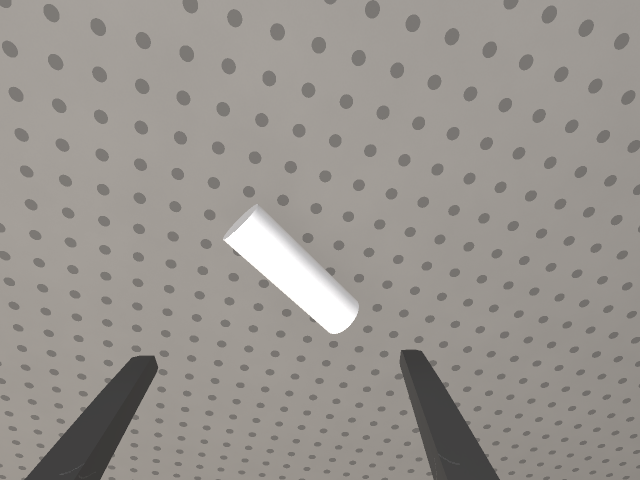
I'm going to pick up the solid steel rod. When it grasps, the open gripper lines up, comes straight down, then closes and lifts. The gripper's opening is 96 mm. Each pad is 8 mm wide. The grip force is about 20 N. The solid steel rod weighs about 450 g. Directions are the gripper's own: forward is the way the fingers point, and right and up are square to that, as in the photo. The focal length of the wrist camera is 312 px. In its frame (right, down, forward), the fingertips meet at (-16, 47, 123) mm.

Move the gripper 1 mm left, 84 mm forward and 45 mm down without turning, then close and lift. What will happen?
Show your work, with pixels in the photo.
Open fingertips: (225, 313) and (362, 310)
Their height above the table: 6 mm
Way in: clear.
The fingers overlap it by 22 mm from their tips.
They meet a corner or a slope.
That's too steep for friction to hold.
Answer: It slips out as the fingers close.

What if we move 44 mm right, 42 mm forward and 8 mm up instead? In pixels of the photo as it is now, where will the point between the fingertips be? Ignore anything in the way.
(372, 280)

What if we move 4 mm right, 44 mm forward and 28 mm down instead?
(296, 334)

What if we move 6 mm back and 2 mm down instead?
(277, 375)

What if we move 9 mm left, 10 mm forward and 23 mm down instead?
(265, 379)

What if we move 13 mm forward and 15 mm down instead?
(283, 361)

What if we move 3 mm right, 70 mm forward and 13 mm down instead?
(296, 285)

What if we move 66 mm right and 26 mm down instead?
(435, 399)
